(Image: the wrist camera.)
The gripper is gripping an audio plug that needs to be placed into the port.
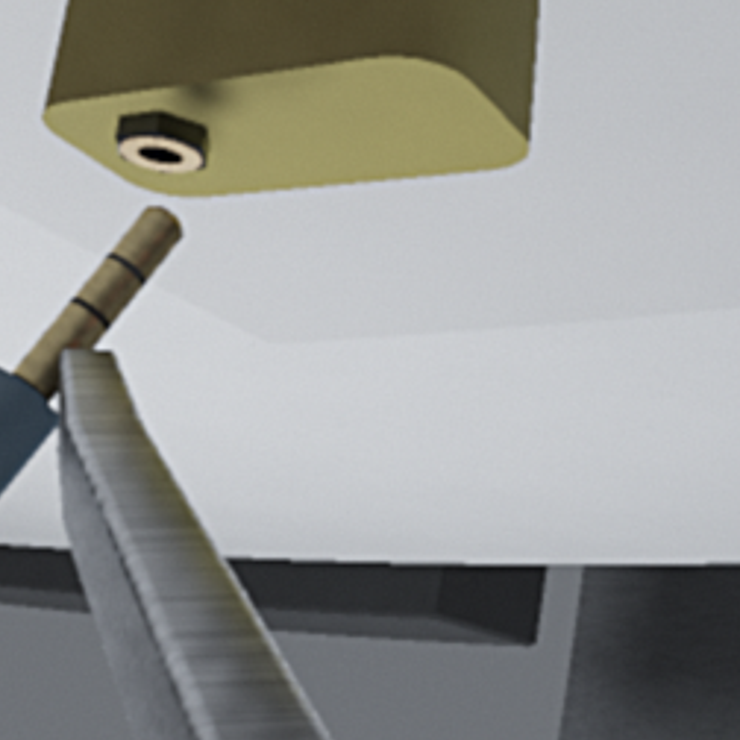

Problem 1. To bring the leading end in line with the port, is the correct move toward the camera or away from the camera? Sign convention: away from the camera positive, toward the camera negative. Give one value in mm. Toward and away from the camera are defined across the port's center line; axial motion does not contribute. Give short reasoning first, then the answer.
Leading end at [168, 216], port at [160, 155]
Gap along the axis ≈ 10.3 mm
Pushed straight in, it lands at [182, 144]
Its miss has a component of 14.8 px toward the camera
Scale that way ≈ 2.78 px/mm
Offset = 14.8 / 2.78 = 5.3 mm
Answer: 5.3
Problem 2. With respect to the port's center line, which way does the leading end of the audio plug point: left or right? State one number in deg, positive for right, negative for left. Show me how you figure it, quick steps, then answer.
Leading end at [168, 216]
30 mm back along its center line: [25, 393]
If it were straight, that would be at [126, 440]
The difference has a component of 108.0 px left
At about 8.04 px/mm, that's 108.0 / 8.04 = 13.4 mm
Its tail end leans asin(13.4 / 30) = 27° that way, so its leading end points right
Answer: 27
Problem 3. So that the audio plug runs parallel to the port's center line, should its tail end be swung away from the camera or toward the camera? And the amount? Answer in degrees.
2 degrees away
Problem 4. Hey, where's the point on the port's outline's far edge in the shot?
[159, 163]
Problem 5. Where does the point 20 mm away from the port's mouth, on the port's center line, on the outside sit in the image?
[134, 294]
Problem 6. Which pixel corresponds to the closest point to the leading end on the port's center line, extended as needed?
[147, 226]
